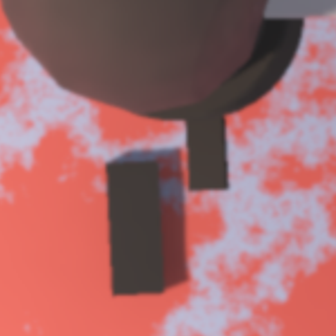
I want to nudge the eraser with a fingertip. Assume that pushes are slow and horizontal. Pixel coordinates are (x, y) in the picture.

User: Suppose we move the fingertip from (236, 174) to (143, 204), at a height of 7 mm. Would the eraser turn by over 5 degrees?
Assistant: Yes.
